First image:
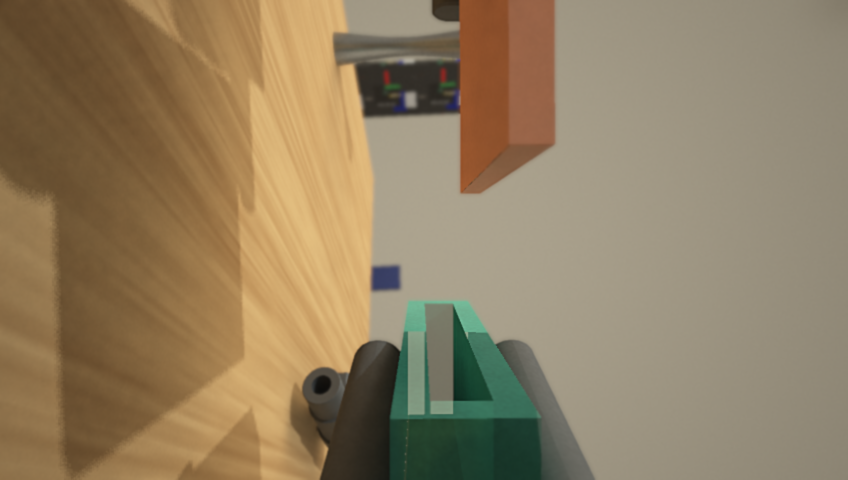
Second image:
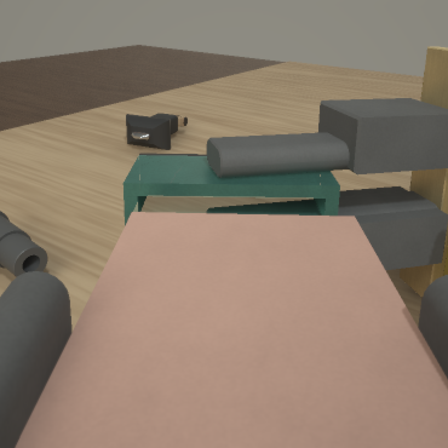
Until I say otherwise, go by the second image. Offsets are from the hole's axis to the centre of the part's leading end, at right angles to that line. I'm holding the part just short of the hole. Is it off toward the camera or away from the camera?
It's off toward the camera.
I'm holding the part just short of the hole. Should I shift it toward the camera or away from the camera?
I should shift it away from the camera.
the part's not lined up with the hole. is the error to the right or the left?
to the right
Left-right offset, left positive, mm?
-3 mm
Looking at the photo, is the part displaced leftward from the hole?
No
